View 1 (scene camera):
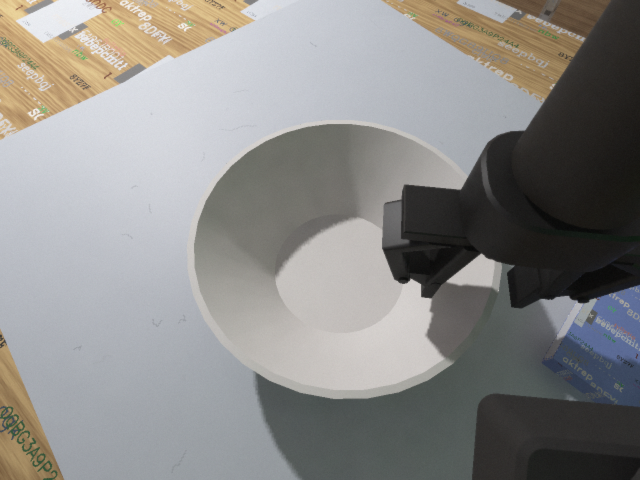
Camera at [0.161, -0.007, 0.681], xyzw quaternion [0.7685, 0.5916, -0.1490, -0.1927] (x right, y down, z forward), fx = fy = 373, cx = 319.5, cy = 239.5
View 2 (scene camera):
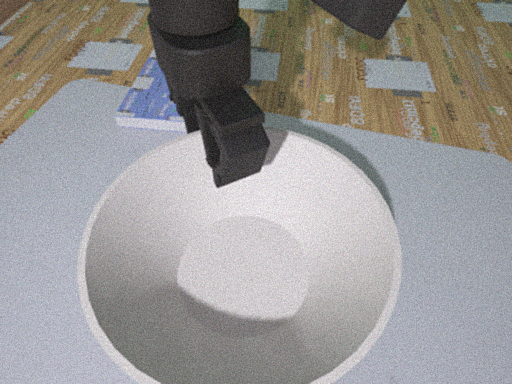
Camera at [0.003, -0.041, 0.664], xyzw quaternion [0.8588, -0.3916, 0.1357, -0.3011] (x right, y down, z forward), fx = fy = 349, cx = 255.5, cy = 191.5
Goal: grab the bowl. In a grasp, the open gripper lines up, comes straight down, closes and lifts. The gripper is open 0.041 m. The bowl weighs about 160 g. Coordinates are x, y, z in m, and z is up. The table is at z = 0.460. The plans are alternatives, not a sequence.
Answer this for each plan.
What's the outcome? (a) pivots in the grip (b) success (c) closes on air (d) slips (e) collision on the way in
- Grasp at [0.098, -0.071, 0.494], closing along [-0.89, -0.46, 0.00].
c
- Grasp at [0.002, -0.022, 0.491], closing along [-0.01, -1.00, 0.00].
e
